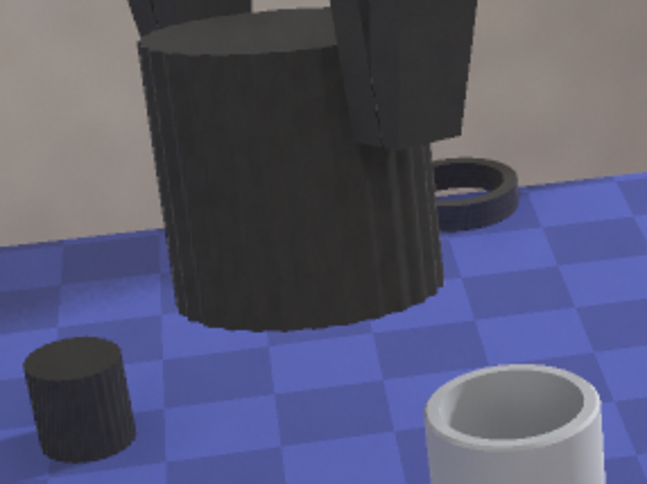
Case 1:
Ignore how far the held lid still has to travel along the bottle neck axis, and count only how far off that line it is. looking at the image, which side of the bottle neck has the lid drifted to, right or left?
left

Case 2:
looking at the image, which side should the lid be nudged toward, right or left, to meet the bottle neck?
right

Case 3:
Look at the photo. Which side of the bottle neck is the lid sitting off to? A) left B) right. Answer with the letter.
A

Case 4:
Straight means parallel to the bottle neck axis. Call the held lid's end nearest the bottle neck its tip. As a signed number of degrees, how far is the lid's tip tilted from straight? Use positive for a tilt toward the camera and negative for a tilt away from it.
+10°

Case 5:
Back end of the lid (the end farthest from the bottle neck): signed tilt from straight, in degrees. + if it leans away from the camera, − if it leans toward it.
10°

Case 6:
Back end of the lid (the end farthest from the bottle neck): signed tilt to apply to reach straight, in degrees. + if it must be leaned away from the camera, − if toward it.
-10°

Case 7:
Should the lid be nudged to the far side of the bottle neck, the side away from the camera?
No

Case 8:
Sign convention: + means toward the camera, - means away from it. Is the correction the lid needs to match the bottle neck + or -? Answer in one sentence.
The correction is +.
